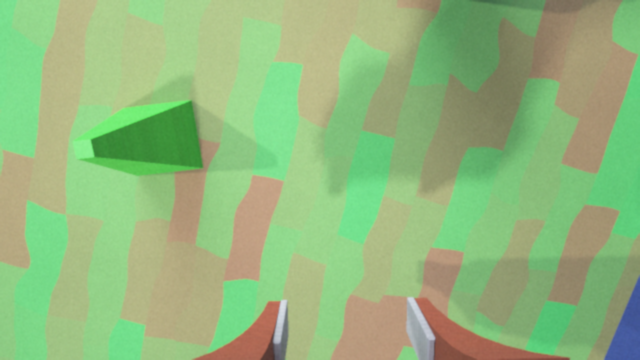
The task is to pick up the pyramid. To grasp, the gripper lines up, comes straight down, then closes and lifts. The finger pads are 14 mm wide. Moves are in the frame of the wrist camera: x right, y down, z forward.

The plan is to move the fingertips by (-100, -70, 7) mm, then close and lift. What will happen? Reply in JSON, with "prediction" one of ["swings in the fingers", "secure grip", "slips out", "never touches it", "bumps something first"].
{"prediction": "secure grip"}

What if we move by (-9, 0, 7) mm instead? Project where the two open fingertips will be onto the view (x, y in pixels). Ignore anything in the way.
(267, 309) and (379, 306)
